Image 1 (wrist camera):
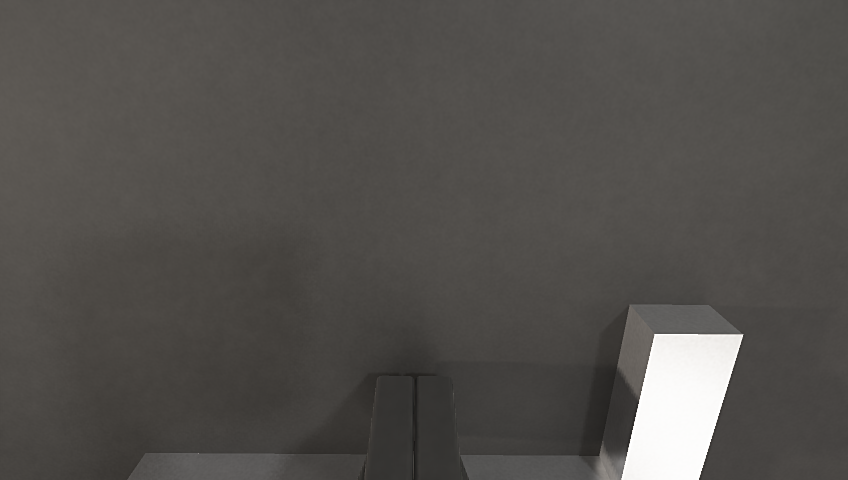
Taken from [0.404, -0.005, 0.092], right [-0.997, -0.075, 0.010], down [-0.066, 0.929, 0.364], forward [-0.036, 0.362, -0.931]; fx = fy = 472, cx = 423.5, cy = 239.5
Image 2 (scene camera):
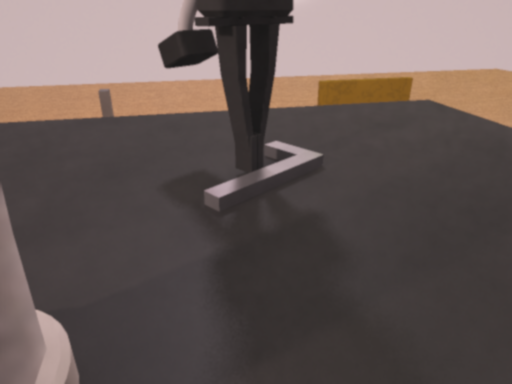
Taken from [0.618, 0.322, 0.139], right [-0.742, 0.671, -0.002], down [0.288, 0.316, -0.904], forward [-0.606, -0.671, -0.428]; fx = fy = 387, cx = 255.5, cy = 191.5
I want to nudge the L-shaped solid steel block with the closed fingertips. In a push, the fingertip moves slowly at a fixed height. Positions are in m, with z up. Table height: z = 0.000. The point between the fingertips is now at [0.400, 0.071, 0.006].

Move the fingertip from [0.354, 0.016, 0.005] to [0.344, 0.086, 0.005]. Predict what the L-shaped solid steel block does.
It slides, and turns clockwise by about 30° (seen from above).
